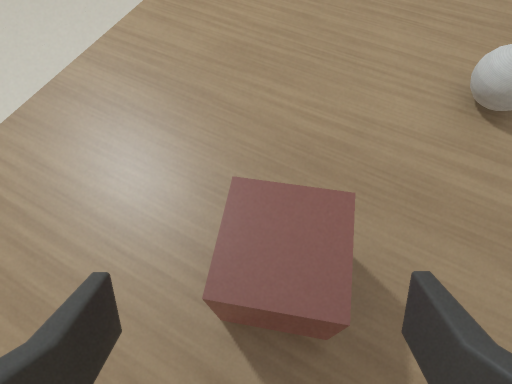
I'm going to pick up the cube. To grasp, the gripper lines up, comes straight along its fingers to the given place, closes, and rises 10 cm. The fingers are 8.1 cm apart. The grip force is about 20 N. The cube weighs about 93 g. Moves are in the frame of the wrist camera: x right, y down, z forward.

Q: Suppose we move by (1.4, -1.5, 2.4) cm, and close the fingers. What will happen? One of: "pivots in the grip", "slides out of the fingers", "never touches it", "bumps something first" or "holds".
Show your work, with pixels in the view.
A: Open fingertips: (183, 239) and (414, 238)
Their height above the table: 4.6 cm
Way in: clear.
The fingers overlap it by 1.4 cm from their tips.
Width at the pads: 4.9 cm
Once gripped, the pads press on it about 10° from head-on.
Weight: about 93 g
Center of mass: (282, 262)
The pads can hold that.
Answer: holds
